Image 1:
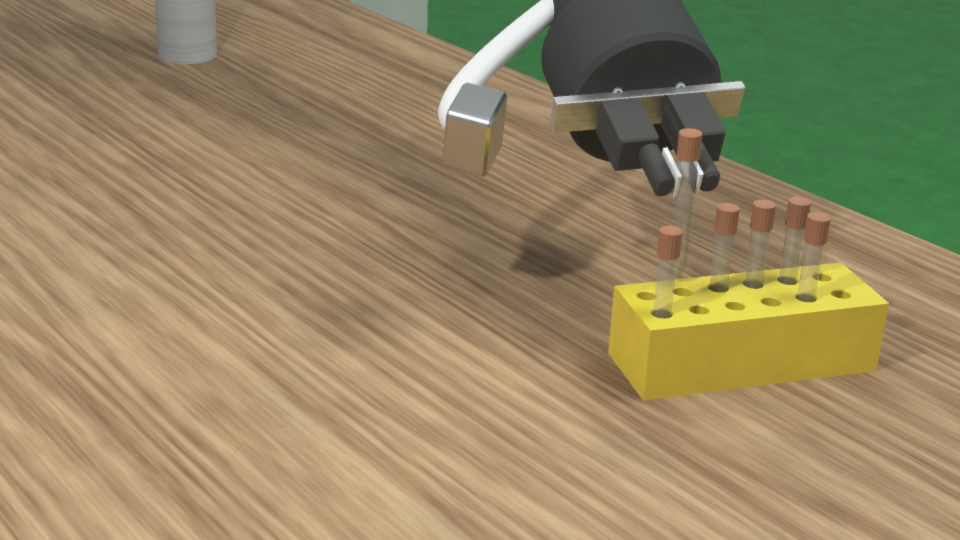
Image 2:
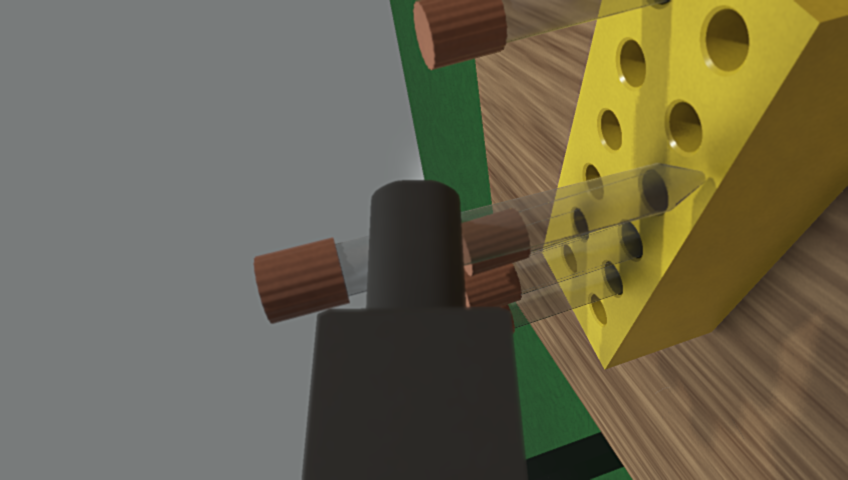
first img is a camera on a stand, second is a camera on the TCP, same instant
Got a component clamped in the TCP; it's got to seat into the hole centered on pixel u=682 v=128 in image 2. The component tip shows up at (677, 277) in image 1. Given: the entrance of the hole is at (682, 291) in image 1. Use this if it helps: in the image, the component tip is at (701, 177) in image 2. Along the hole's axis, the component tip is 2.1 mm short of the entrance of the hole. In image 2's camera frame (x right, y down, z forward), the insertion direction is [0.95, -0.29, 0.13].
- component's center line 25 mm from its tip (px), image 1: (681, 233)
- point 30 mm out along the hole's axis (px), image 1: (688, 236)
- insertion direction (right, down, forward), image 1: [-0.04, 0.90, 0.44]
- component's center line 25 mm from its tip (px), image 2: (574, 210)
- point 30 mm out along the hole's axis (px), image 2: (535, 171)
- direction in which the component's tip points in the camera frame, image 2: [0.96, -0.25, 0.15]
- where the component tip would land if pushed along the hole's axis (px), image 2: (711, 174)
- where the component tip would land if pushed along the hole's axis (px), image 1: (677, 281)
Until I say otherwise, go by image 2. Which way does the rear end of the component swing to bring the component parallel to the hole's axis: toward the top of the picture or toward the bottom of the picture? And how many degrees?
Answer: 3° down
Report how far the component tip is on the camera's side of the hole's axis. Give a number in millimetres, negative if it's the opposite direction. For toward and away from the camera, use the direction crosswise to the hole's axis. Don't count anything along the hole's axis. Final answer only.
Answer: 4.4
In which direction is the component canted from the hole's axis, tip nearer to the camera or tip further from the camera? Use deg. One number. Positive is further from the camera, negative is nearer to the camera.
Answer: 1
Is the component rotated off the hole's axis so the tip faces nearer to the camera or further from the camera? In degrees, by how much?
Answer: 1° further
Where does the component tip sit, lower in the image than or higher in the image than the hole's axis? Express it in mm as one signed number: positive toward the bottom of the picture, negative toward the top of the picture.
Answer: 9.7
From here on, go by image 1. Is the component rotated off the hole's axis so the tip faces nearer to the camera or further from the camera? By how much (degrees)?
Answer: 2° further
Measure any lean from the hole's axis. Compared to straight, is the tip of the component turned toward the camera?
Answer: No
